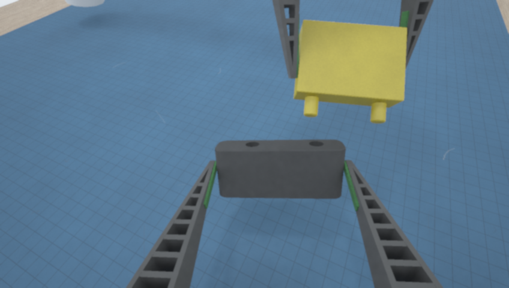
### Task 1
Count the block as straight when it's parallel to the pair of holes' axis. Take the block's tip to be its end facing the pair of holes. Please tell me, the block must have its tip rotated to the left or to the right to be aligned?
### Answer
To the right.
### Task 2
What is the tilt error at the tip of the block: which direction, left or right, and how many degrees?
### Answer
Left, 2°
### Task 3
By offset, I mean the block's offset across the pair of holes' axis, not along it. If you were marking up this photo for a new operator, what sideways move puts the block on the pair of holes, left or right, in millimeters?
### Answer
Left, 33.8 mm
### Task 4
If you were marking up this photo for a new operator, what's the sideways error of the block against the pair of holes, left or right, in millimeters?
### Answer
Right, 33.8 mm
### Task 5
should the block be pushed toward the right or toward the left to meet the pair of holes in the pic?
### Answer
toward the left
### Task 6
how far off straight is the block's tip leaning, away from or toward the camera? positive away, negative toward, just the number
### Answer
-28°
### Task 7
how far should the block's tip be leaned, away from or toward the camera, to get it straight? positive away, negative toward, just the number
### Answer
+28°
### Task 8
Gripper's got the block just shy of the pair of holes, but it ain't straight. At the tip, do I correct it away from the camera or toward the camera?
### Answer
Away
